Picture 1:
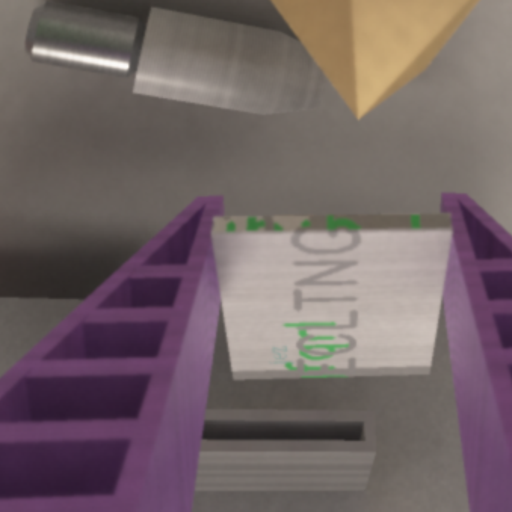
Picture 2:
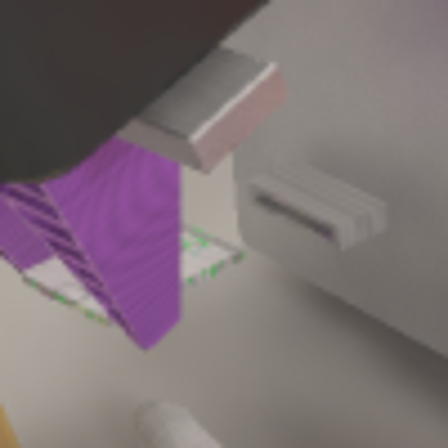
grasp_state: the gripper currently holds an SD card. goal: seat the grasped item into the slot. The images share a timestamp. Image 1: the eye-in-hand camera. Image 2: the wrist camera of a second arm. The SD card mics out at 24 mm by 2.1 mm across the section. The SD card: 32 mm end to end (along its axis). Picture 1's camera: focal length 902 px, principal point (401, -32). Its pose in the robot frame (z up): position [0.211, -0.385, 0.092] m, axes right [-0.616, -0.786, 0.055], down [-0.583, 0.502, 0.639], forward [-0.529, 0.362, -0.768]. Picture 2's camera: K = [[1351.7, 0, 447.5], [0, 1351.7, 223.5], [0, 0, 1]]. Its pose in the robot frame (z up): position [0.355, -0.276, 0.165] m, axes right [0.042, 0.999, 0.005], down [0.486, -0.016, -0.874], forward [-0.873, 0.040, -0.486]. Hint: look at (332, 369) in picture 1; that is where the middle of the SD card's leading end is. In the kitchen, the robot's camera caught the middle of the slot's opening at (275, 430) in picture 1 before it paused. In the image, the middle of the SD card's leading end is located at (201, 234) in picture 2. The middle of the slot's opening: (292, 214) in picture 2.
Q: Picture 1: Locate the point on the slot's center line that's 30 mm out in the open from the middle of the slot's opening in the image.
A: (289, 313)

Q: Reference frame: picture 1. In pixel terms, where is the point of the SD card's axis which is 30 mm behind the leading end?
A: (333, 233)

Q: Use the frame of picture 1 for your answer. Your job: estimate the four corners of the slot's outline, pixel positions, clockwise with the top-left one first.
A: (184, 419), (364, 421), (365, 440), (181, 439)

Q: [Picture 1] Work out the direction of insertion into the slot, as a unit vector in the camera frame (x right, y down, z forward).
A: [-0.14, 0.77, 0.63]

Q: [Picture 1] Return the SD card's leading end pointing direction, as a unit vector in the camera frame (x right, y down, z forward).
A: [-0.05, 0.75, 0.66]

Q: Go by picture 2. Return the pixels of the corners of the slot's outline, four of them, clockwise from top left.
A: (252, 188), (333, 230), (334, 242), (253, 199)

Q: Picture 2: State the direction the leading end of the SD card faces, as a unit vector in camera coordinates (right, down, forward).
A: [0.62, -0.35, 0.70]

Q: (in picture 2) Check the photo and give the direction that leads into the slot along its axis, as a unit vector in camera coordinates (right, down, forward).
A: [0.69, -0.35, 0.63]

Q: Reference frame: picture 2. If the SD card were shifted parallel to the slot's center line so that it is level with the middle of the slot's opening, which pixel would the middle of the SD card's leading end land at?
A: (272, 203)

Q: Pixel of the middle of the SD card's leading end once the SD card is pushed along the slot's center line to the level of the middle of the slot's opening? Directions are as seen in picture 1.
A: (320, 432)

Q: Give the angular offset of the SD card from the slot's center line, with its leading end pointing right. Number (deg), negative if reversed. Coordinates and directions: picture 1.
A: 5

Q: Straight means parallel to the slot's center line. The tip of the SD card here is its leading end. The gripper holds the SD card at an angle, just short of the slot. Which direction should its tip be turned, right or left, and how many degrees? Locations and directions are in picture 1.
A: Left, 5 degrees

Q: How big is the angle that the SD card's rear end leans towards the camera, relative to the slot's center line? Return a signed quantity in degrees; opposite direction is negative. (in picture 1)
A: 2

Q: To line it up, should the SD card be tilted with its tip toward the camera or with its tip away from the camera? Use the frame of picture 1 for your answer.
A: Tilt it 2° with its tip toward the camera.

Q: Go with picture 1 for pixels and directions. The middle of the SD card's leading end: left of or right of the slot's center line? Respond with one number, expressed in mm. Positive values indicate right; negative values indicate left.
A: 6.1

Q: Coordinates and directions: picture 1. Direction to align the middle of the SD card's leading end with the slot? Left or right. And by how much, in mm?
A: left, 6.1 mm

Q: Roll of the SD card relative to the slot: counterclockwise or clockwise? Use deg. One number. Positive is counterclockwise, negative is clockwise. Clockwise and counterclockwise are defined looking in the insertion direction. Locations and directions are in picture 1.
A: 0

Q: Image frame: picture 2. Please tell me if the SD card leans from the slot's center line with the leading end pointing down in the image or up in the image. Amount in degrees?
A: up, 2 degrees

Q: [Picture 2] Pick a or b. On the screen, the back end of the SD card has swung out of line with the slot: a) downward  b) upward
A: a

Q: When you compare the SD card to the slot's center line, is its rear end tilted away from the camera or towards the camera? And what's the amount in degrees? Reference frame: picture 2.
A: towards, 5 degrees

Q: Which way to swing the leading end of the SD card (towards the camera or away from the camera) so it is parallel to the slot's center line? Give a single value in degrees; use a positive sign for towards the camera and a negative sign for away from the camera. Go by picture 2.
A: 5
